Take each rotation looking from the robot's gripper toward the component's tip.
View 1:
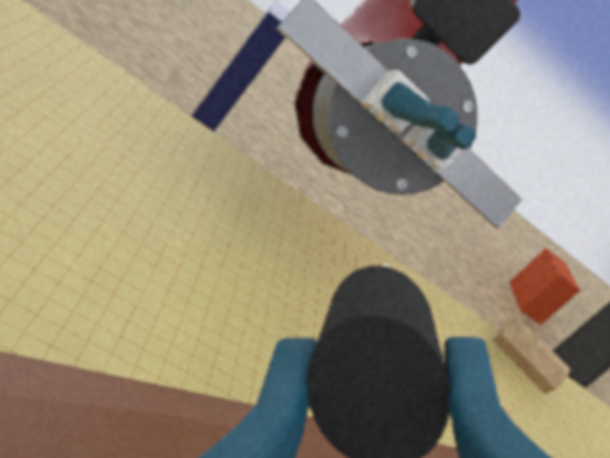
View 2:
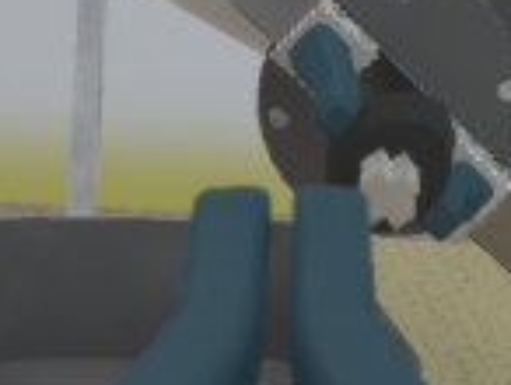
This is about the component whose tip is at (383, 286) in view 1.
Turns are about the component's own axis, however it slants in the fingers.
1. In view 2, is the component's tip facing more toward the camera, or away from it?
toward

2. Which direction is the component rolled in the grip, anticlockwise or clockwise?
anticlockwise
